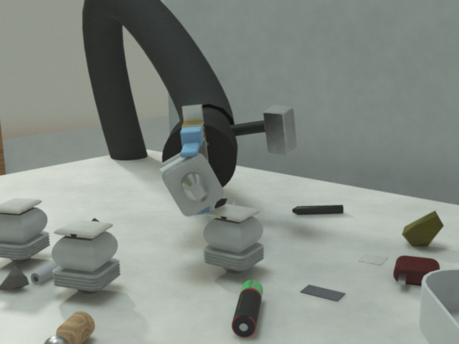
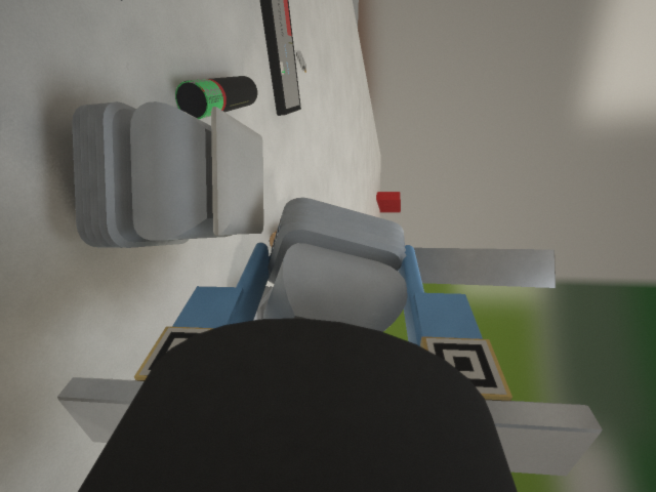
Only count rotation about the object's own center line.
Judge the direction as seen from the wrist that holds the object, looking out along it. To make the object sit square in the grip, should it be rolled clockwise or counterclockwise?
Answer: counterclockwise

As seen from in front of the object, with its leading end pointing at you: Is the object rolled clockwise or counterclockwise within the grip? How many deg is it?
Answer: counterclockwise, 21°
